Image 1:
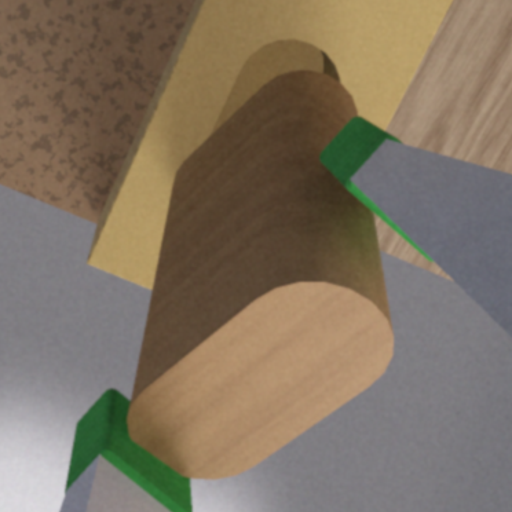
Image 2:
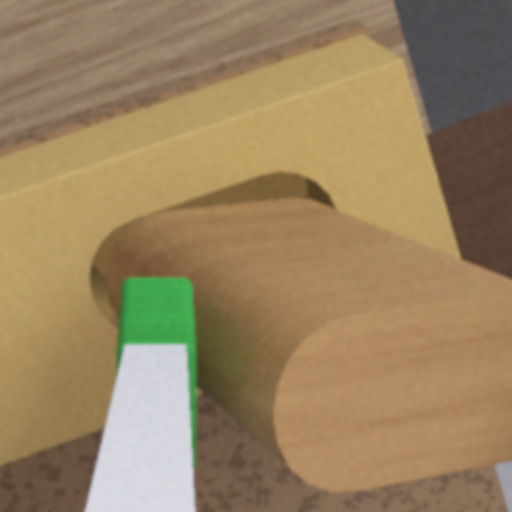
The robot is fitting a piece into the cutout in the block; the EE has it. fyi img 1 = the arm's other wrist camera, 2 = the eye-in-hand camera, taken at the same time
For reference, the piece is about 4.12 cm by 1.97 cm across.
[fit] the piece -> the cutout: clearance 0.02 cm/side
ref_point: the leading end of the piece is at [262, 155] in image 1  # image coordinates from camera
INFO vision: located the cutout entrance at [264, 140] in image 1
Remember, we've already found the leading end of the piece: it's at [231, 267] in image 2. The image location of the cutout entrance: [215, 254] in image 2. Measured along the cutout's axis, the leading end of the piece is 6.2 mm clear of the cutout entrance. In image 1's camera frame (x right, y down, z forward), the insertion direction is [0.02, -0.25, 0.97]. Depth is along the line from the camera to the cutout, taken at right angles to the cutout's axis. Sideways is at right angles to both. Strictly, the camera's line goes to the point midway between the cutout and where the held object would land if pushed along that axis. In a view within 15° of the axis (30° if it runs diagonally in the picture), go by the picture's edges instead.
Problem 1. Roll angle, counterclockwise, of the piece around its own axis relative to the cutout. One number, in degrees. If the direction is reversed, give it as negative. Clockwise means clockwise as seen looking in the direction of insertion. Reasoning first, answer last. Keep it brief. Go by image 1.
Across its leading end, its midline runs from [223, 123] to [300, 186]
Matched to the cutout, that would run from [214, 135] to [309, 175]
So it's rolled about 18° clockwise
So: -18

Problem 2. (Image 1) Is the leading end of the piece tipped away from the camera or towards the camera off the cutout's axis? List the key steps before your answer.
Leading end at [262, 155]
50 mm back along its center line: [255, 340]
If it were straight, that would be at [290, 266]
The difference has a component of 69.6 px away from the camera
At about 6.75 px/mm, that's 69.6 / 6.75 = 10.3 mm
Its back end leans asin(10.3 / 50) = 12° that way, so its leading end points towards the camera
So: towards

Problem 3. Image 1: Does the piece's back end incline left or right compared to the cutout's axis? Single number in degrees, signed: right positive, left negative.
-9
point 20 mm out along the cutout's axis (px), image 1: [273, 173]
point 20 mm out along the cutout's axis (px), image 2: [237, 300]
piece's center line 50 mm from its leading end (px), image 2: [398, 365]
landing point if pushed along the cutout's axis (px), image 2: [224, 253]
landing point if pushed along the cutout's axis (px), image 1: [259, 146]
